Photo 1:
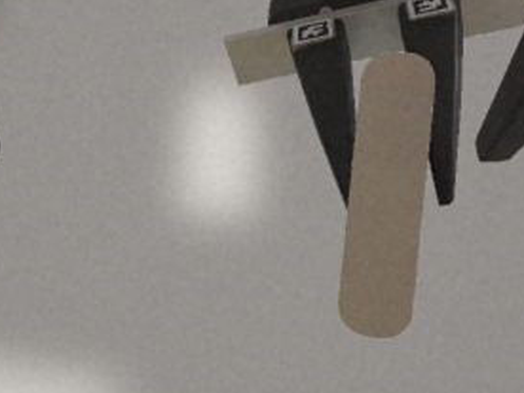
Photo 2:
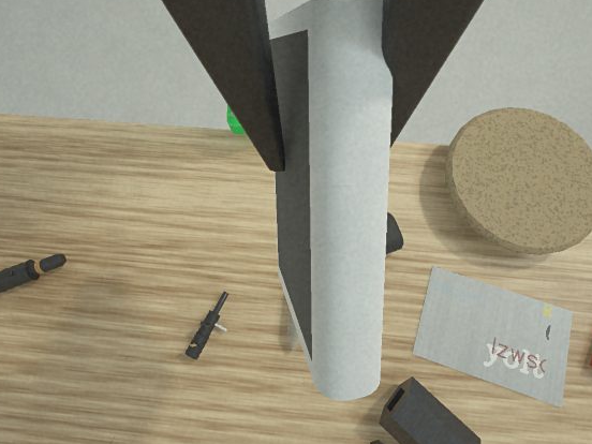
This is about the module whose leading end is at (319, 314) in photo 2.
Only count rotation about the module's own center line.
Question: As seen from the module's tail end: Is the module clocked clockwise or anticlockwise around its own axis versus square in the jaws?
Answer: anticlockwise

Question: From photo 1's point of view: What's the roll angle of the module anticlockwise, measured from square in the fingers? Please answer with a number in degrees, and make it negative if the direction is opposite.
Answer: -16

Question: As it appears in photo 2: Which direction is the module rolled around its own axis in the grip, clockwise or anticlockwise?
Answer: anticlockwise
